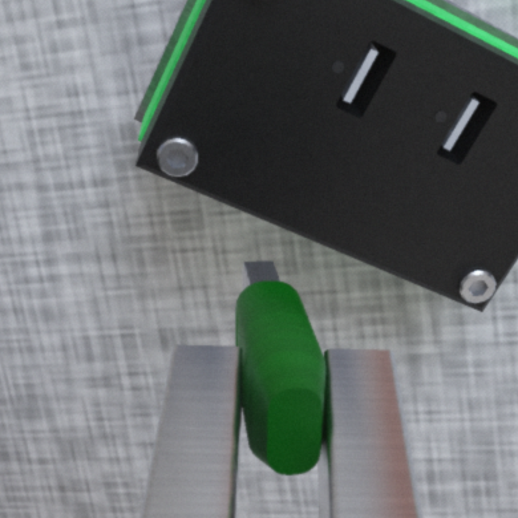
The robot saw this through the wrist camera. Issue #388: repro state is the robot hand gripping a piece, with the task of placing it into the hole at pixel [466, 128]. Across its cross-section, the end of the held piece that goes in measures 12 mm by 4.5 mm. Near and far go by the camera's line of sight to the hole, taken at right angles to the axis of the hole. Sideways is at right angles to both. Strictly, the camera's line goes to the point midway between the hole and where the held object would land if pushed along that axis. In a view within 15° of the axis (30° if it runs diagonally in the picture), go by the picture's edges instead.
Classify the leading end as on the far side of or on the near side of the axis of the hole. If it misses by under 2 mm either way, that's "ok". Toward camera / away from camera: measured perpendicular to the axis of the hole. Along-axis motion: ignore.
ok
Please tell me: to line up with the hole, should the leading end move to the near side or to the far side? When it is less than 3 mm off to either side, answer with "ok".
ok
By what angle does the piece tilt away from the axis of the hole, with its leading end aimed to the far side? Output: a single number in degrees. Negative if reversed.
5
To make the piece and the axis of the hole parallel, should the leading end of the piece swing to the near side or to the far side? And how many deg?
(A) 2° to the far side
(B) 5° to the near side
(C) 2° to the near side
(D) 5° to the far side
B
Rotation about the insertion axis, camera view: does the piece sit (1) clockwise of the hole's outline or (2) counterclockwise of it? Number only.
2
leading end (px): [257, 298]
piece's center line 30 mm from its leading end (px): [286, 404]
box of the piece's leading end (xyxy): [241, 260, 273, 336]
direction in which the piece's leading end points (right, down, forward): [-0.15, -0.30, 0.94]
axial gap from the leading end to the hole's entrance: 2.69 cm
